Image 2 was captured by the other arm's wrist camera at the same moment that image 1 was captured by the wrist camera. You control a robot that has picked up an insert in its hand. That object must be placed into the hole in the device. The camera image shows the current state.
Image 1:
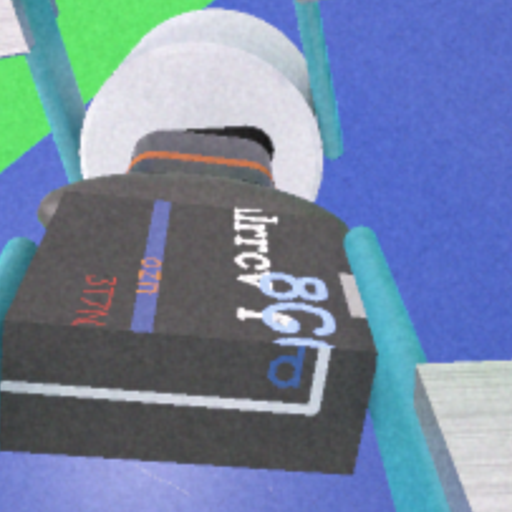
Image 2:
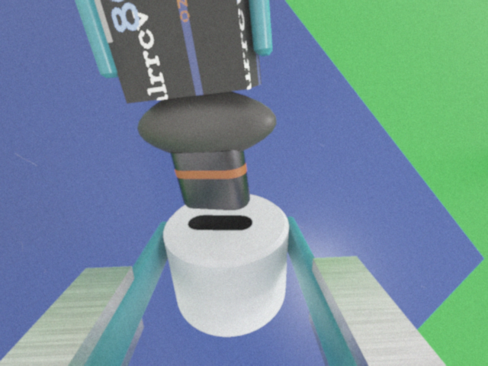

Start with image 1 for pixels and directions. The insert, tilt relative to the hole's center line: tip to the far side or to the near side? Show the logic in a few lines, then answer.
If it were straight, the insert would be seen about 23° from end-on
It's seen about 21° from end-on
Its rear end leans 23 - 21 = 2° to the near side, so its tip points to the far side
=> far side
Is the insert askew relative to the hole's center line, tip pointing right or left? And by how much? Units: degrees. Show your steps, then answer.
Tip at [202, 159]
50 mm back along its center line: [195, 269]
If it were straight, that would be at [167, 272]
The difference has a component of 26.8 px right
At about 6.13 px/mm, that's 26.8 / 6.13 = 4.4 mm
Its rear end leans asin(4.4 / 50) = 5° that way, so its tip points left
=> left, 5°
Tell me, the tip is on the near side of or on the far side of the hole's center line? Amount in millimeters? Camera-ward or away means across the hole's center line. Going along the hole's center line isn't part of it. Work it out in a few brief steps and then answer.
Image 1: tip at [202, 159], hole at [210, 153]
Image 2: tip at [216, 202], hole at [220, 222]
Let g be the gap along the axis, d the offset away from image 1's camera, and s the offset to the right in image 1
s ≈ -1.2 mm
In image 1 it looks 1.8 mm out along the axis: 0.37 g + 0.93 d + 0.01 s = 1.8
In image 2 it looks 8.7 mm out along the axis: 0.83 g + 0.46 d + 0.31 s = 8.7
Solving: g = 12.6 mm, d = -3.1 mm
=> near side, 3.1 mm
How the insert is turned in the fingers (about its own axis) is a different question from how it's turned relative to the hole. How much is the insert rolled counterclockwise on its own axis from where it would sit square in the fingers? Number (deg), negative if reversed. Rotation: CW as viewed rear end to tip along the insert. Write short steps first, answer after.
Across its tip, its midline runs from [137, 152] to [266, 166]
Square in the fingers, that would run from [137, 161] to [266, 157]
So it's rolled about 8° clockwise
=> -8
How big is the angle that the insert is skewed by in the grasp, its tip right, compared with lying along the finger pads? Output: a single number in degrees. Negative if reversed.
0
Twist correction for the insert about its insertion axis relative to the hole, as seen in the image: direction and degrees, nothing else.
counterclockwise 13°
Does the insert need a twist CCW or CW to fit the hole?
It needs a 13° twist CCW.
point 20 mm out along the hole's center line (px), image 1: [200, 186]
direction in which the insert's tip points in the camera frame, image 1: [-0.07, -0.30, 0.95]
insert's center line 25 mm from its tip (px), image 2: [205, 147]
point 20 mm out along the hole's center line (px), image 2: [216, 184]
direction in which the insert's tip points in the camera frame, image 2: [0.13, 0.90, 0.41]
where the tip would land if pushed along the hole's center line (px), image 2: [219, 226]
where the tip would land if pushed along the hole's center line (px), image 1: [208, 139]
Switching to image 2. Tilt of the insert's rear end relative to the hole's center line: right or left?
left
